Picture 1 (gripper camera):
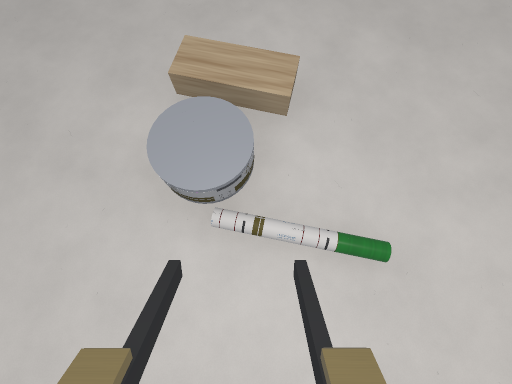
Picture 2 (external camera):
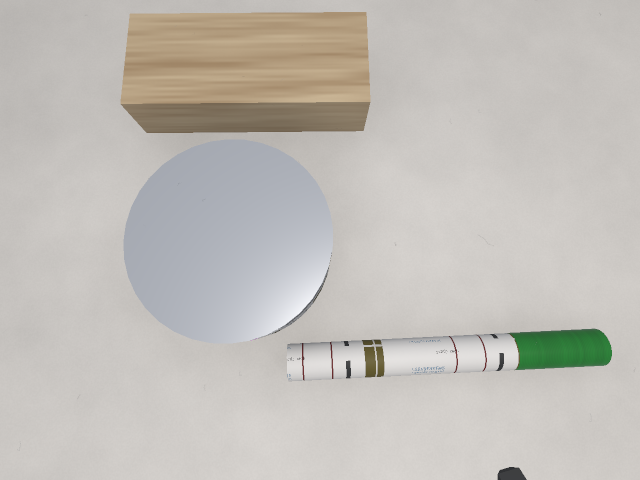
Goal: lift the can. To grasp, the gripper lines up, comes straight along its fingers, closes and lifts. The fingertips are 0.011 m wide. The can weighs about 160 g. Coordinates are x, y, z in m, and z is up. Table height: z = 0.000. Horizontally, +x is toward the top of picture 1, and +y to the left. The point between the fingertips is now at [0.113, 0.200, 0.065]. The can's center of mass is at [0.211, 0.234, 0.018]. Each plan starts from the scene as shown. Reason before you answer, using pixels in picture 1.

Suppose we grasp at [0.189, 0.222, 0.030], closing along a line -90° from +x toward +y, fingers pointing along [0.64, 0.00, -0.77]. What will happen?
Open fingertips: [176, 168] and [255, 168]
Their height above the table: 0.030 m
Way in: a finger hits the can at [171, 176].
Answer: A finger hits the can on the way in.

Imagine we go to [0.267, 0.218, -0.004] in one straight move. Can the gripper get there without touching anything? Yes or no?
Path of the gripper's tip: [237, 266] to [228, 111]
Height above the table: 0.065 m to -0.004 m
After 0.069 m, a finger hits the can at [189, 185].
Answer: No

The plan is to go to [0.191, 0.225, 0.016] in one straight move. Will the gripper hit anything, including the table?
Path of the gripper's tip: [237, 266] to [214, 172]
Height above the table: 0.065 m to 0.016 m
After 0.069 m, a finger hits the can at [176, 186].
Answer: Yes.
